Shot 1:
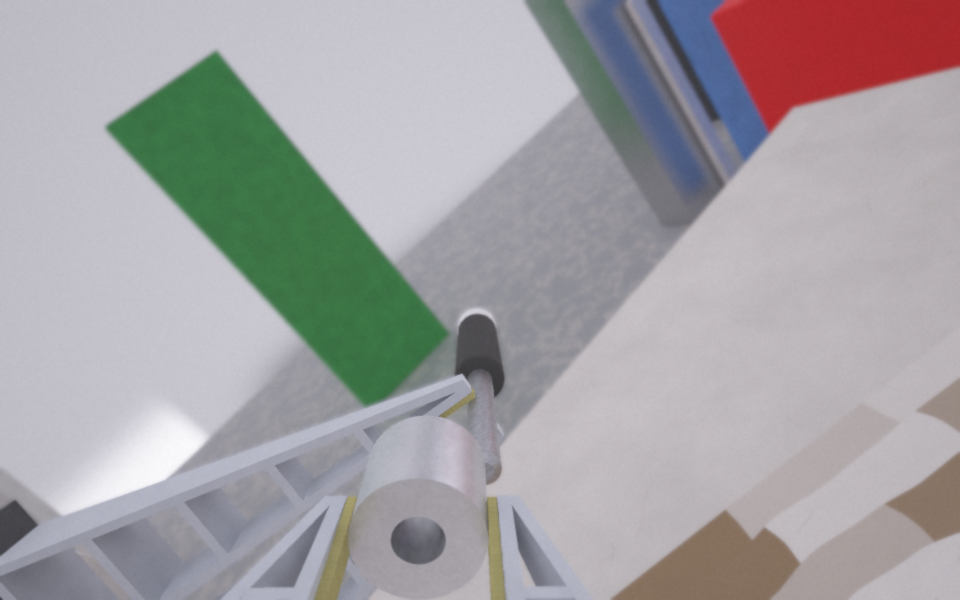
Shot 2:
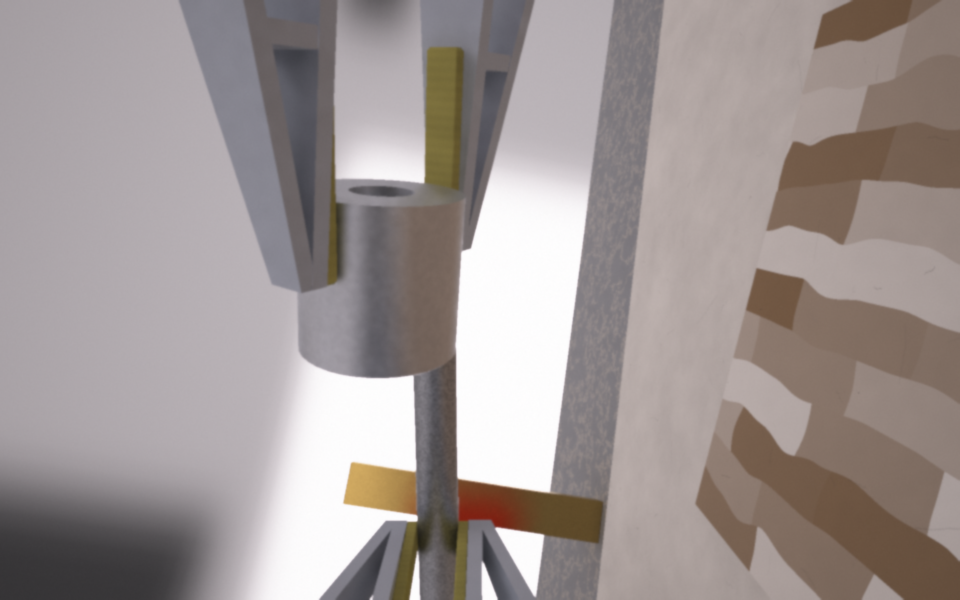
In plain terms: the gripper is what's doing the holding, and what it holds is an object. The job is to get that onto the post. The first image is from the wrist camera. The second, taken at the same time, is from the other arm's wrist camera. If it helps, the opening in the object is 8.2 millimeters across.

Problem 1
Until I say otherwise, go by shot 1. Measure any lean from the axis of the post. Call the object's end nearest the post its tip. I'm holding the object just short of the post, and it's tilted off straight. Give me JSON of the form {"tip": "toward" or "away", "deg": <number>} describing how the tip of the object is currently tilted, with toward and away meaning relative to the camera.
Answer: {"tip": "toward", "deg": 5}
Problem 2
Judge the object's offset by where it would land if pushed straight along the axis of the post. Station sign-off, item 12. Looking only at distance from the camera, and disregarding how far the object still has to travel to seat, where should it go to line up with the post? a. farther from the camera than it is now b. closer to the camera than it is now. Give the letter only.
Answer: a
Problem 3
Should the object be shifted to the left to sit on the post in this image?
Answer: No
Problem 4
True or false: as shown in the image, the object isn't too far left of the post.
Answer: False
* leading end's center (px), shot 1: (427, 467)
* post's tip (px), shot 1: (484, 472)
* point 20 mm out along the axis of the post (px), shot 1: (487, 531)
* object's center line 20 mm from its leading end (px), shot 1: (418, 537)
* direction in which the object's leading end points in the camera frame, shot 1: [-0.02, -0.27, 0.96]
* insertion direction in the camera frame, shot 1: [-0.02, -0.19, 0.98]
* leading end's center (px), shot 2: (378, 346)
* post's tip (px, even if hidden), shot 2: (434, 335)
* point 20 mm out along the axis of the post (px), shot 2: (431, 196)
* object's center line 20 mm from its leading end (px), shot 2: (381, 197)
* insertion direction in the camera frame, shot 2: [0.00, 0.96, 0.27]
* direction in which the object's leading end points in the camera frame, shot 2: [-0.07, 0.95, 0.31]
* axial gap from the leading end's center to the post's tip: 0.9 mm
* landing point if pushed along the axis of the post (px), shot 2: (378, 353)
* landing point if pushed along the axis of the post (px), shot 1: (427, 465)
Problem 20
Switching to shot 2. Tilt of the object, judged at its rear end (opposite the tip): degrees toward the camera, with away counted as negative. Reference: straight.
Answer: 3°
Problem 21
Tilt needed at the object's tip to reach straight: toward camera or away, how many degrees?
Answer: Toward, 3°
